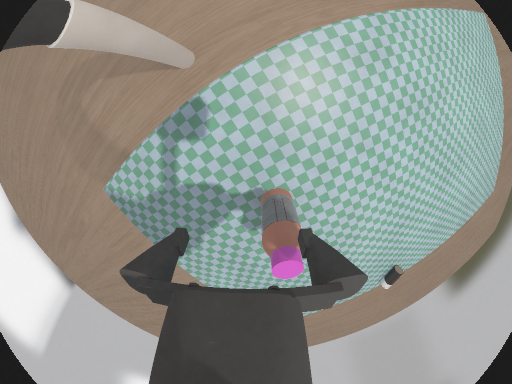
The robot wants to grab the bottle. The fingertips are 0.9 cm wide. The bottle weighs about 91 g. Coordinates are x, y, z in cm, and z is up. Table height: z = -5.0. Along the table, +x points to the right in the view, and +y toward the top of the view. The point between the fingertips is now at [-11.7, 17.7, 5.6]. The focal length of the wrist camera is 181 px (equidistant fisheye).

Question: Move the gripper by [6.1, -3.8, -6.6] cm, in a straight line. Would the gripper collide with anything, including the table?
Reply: Yes.

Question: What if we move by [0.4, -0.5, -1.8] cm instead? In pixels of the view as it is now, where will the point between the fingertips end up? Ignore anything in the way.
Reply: [248, 224]

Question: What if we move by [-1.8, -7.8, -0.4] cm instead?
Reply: [229, 286]
